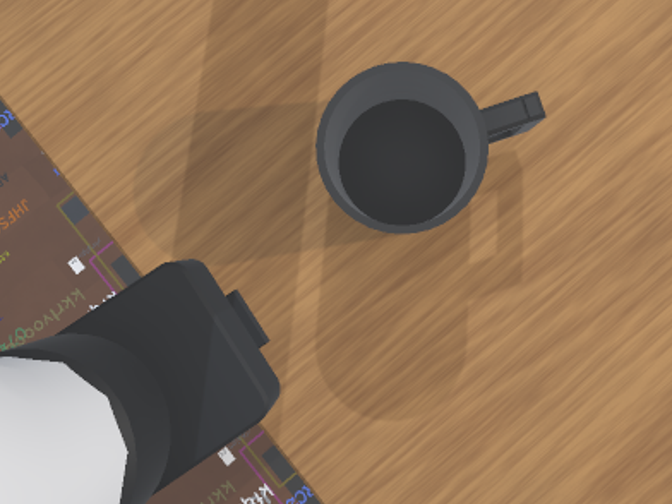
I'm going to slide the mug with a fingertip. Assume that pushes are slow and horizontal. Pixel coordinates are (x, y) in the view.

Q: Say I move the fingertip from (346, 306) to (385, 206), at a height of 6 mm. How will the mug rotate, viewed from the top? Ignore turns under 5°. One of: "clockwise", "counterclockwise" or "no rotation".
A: no rotation
